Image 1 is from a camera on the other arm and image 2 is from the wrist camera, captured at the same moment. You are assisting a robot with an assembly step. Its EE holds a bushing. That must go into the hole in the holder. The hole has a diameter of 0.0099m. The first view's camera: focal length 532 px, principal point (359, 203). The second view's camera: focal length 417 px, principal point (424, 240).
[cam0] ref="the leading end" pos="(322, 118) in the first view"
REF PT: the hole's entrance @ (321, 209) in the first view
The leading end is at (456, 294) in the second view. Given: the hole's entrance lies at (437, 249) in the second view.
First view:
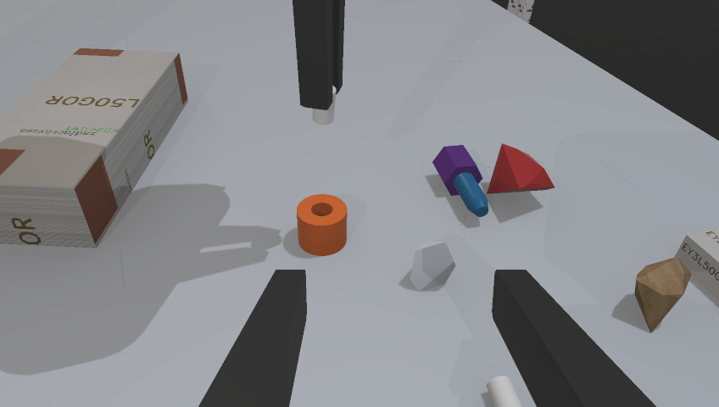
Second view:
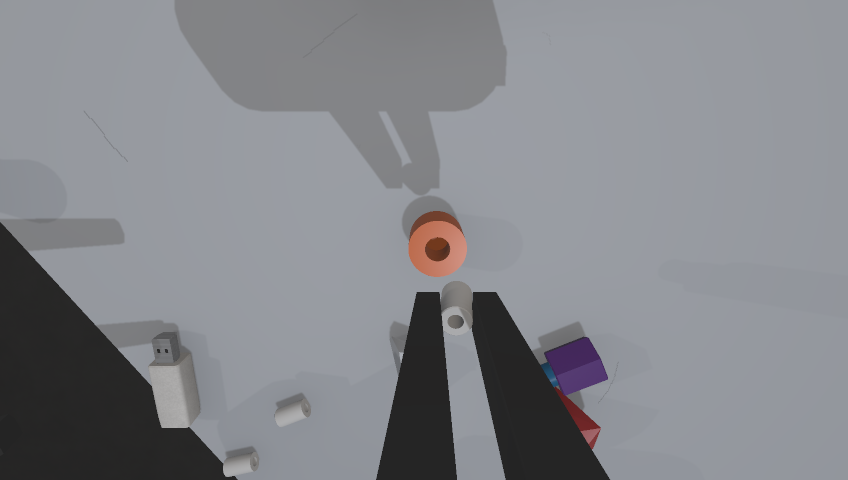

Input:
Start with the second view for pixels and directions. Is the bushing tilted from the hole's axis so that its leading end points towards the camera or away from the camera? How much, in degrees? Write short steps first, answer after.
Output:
Leading end at (456, 294)
10 mm back along its center line: (456, 312)
If it were straight, that would be at (459, 309)
The difference has a component of 3.1 px away from the camera
At about 3.43 px/mm, that's 3.1 / 3.43 = 0.9 mm
Its rear end leans asin(0.9 / 10) = 5° that way, so its leading end points towards the camera
Answer: Towards, 5°
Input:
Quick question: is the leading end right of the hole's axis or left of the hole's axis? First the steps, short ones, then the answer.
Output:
Leading end at (456, 294), hole at (437, 249)
Gap along the axis ≈ 44.5 mm
Pushed straight in, it lands at (448, 249)
Its miss has a component of 10.5 px right
Scale that way ≈ 2.56 px/mm
Offset = 10.5 / 2.56 = 4.1 mm
Answer: Right
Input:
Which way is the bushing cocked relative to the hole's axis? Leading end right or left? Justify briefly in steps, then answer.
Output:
Leading end at (456, 294)
10 mm back along its center line: (456, 312)
If it were straight, that would be at (459, 309)
The difference has a component of 4.1 px left
At about 3.76 px/mm, that's 4.1 / 3.76 = 1.1 mm
Its rear end leans asin(1.1 / 10) = 6° that way, so its leading end points right
Answer: Right
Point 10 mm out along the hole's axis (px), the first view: (321, 191)
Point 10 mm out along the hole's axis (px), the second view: (438, 257)
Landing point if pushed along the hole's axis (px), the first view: (324, 203)
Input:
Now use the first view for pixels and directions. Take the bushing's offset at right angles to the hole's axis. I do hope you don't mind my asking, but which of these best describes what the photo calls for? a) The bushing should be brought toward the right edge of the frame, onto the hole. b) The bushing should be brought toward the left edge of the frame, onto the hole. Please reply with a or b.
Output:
b
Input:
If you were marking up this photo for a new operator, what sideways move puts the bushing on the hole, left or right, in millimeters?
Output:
Left, 1.1 mm
